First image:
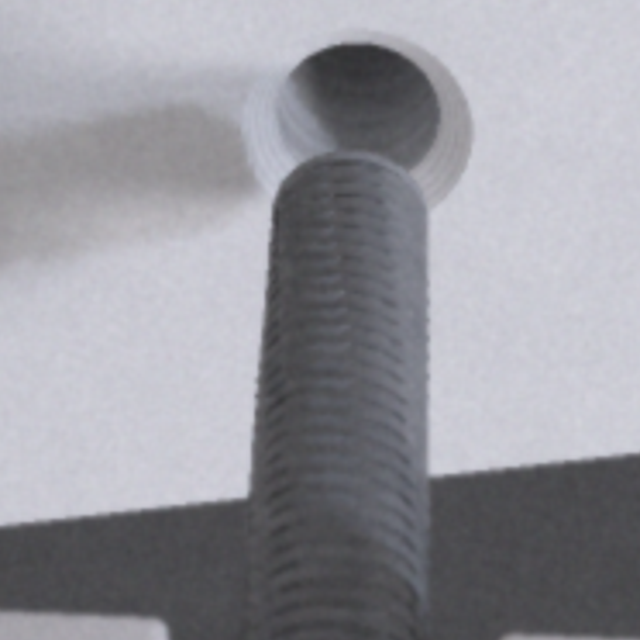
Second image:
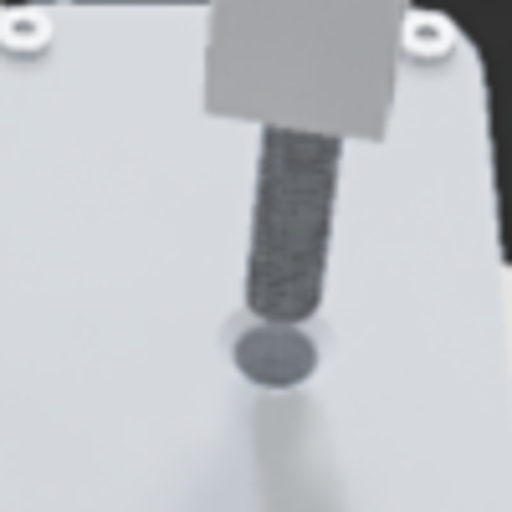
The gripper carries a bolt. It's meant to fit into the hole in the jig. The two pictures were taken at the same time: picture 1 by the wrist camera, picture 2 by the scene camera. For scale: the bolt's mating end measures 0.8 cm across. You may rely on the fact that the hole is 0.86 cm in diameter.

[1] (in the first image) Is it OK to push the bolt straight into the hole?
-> Yes. It's lined up and straight, so guide it straight in.
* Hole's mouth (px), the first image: (357, 133)
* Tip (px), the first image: (350, 214)
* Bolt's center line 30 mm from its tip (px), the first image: (333, 617)
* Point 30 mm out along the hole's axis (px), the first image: (341, 499)
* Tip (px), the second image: (282, 296)
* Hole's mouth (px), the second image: (276, 344)
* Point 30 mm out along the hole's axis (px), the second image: (299, 138)
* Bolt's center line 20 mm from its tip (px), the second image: (299, 158)
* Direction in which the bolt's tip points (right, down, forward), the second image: [0.03, 0.67, 0.74]
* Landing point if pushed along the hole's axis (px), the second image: (277, 345)
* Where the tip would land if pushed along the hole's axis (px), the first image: (354, 134)
